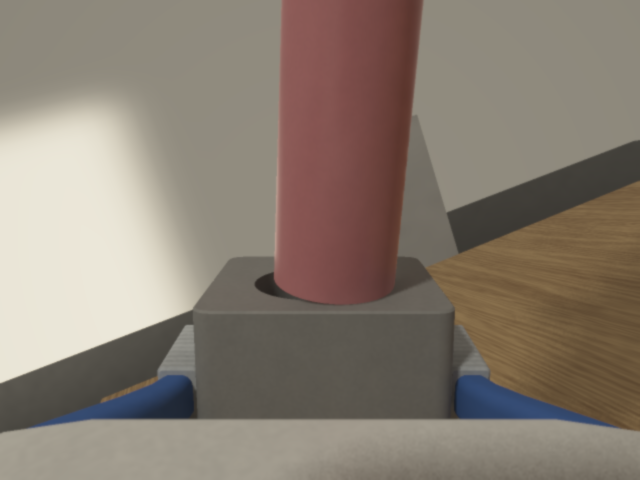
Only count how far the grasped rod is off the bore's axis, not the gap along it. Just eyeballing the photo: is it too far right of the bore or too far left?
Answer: It's too far right.

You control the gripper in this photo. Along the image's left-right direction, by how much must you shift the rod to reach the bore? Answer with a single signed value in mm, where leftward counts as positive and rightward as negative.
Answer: +3.5 mm

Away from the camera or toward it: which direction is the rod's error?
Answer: Toward the camera.

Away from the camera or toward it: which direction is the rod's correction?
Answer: Away from the camera.

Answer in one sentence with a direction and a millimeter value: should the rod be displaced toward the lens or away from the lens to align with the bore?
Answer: It should be displaced 3.6 mm away from the lens.

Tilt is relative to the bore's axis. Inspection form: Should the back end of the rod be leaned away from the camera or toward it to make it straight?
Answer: The back end should be leaned 7.8° away from the camera.

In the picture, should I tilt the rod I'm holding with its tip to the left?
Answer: No

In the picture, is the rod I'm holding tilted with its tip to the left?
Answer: Yes
